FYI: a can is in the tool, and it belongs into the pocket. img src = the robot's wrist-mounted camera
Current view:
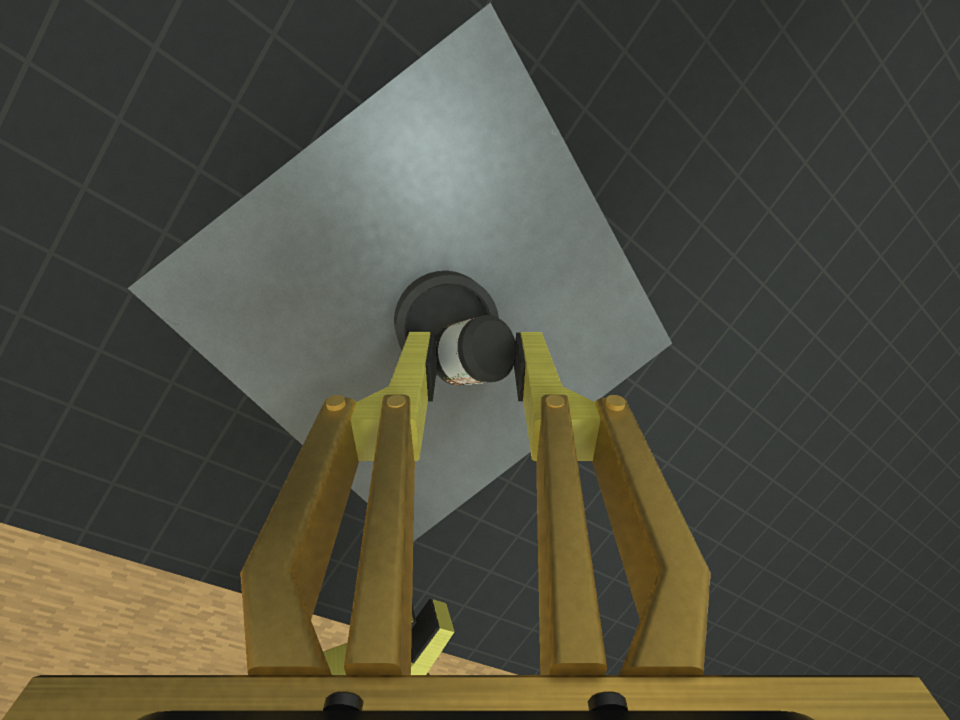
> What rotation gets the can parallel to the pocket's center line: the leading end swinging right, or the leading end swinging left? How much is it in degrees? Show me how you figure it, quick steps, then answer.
Leading end at (453, 355)
20 mm back along its center line: (486, 349)
If it were straight, that would be at (465, 376)
The difference has a component of 23.5 px right
At about 3.05 px/mm, that's 23.5 / 3.05 = 7.7 mm
Its tail end leans asin(7.7 / 20) = 23° that way, so its leading end points left
Final answer: right, 23°

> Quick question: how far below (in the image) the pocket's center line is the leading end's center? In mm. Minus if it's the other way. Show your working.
Leading end at (453, 355), pocket at (448, 327)
Gap along the axis ≈ 6.4 mm
Pushed straight in, it lands at (450, 349)
Its miss has a component of 22.5 px down in the image
Scale that way ≈ 2.6 px/mm
Offset = 22.5 / 2.6 = 8.7 mm
Final answer: 8.7

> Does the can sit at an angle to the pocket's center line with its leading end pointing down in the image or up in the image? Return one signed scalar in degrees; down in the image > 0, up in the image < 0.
22
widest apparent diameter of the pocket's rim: 84 px
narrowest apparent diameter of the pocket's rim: 79 px
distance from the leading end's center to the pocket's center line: 8.6 mm
